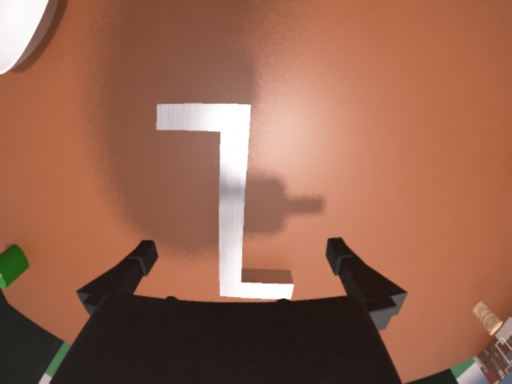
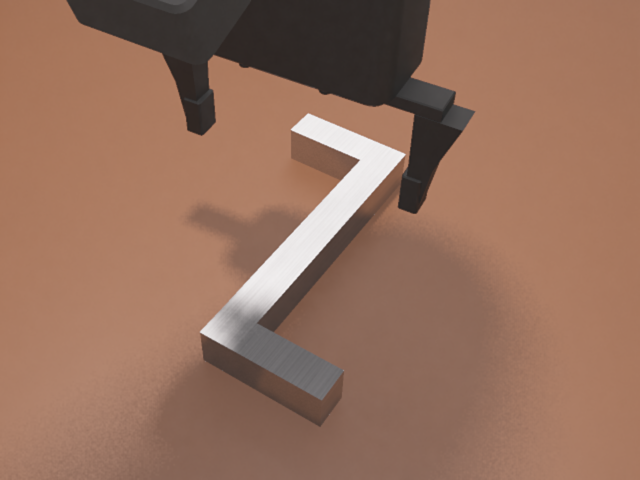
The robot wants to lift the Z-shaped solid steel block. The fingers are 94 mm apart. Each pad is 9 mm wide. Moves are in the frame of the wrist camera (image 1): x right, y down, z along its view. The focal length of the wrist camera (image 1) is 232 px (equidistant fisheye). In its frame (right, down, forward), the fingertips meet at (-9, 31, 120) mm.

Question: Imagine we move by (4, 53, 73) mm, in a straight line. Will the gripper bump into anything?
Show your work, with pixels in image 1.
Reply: Path of the gripper's tip: (239, 250) to (250, 287)
Height above the table: 58 mm to 6 mm
Nothing is in the way.
Answer: No.
